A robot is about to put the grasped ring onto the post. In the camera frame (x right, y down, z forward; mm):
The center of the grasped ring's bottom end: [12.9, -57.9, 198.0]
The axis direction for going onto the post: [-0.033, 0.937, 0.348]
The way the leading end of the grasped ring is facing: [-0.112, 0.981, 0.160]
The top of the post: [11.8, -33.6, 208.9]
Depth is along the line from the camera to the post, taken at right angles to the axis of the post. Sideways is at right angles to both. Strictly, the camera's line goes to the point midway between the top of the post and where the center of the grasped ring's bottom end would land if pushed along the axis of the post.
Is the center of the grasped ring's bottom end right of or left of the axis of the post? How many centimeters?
0.04 cm right
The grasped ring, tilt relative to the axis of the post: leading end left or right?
Left
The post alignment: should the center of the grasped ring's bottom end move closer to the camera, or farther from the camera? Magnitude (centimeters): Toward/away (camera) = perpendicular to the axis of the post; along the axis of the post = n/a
0.18 cm farther
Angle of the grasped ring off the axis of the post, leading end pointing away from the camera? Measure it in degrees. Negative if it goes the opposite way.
-11
